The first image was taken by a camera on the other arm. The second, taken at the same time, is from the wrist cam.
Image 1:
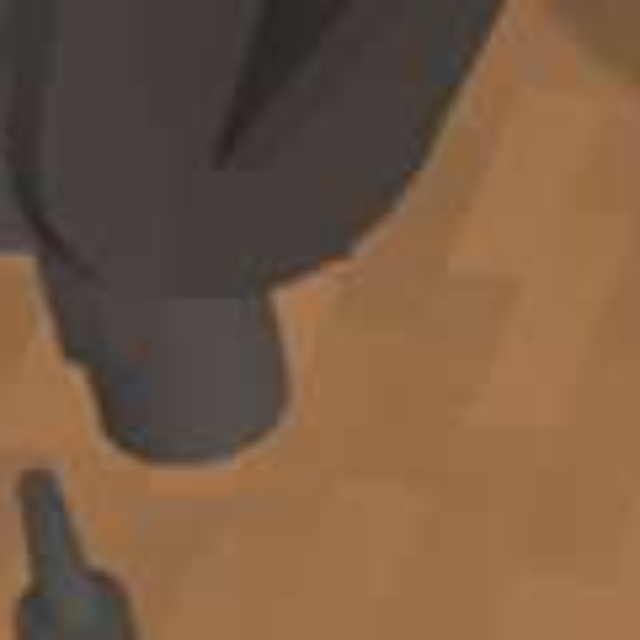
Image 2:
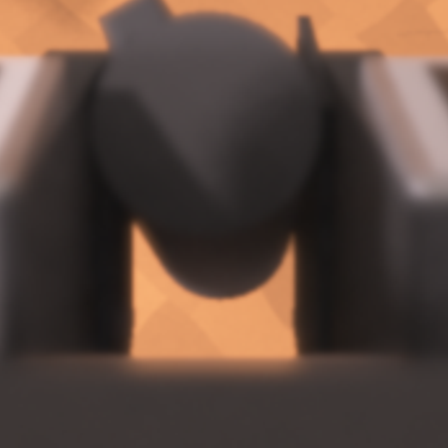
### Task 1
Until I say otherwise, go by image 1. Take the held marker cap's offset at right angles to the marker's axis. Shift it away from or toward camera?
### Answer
Toward
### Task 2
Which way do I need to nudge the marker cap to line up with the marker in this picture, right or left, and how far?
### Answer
Left, 10.1 mm
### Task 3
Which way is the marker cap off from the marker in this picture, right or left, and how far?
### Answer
Right, 10.1 mm
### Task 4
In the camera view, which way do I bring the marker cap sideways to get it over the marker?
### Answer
To the left
